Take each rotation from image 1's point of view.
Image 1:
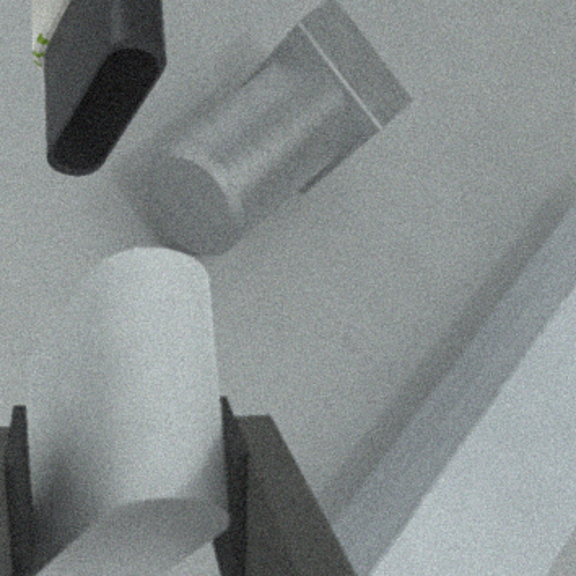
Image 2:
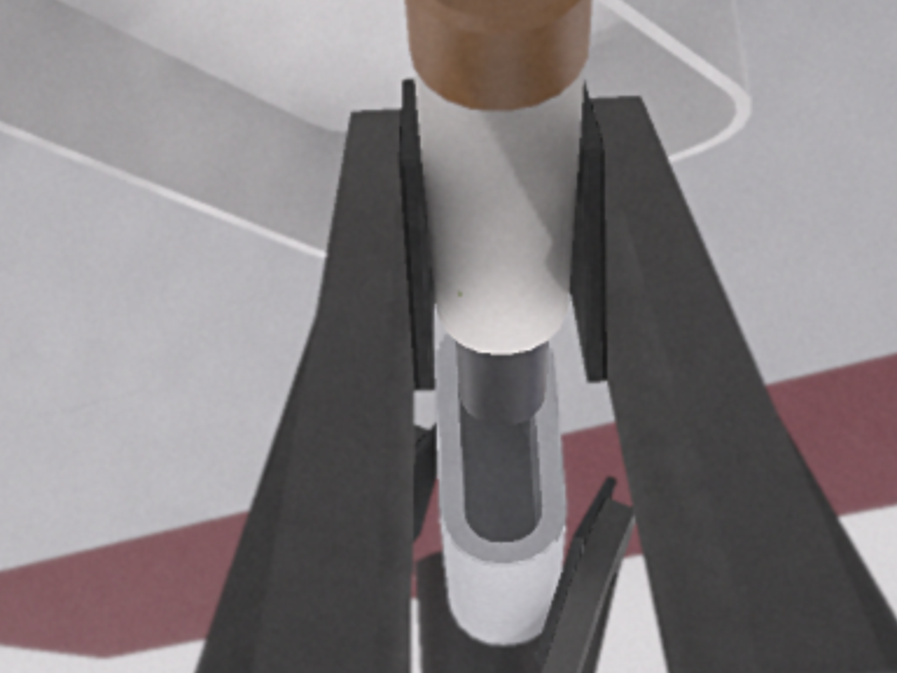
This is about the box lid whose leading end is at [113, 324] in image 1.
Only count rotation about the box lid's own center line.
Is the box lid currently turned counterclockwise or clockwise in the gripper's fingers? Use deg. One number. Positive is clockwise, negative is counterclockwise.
25
